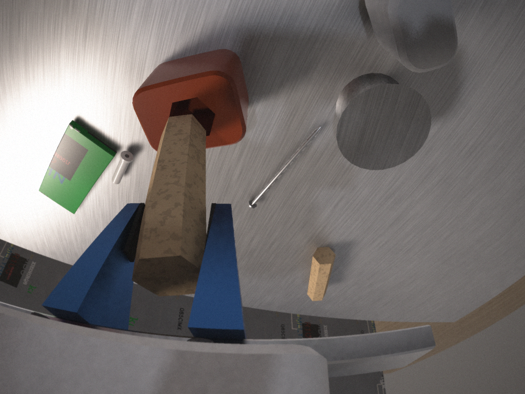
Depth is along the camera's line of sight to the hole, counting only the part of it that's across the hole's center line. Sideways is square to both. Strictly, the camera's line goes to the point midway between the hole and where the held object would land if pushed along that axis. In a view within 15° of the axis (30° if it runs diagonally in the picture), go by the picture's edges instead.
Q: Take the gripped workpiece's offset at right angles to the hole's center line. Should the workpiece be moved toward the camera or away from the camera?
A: toward the camera

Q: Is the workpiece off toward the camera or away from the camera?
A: away from the camera

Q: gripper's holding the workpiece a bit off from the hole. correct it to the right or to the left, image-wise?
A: to the right

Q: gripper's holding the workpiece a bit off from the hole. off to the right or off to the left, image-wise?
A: to the left

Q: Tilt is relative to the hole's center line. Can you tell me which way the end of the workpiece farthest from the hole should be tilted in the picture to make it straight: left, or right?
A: Left

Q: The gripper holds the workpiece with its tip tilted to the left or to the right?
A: The tip is tilted to the left.

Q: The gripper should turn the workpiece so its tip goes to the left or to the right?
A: So the tip goes to the right.

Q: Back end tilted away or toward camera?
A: toward

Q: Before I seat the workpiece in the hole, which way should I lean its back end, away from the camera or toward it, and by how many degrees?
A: Away from the camera, by 7 degrees.

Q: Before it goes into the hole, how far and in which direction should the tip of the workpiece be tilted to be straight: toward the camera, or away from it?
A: 7° toward the camera

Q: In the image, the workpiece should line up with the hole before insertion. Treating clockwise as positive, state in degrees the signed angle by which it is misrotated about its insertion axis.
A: +10°

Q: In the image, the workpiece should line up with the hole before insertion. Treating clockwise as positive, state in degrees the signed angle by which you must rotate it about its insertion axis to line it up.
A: -10°

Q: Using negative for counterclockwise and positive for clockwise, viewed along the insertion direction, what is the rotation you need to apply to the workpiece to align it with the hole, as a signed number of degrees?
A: -10°
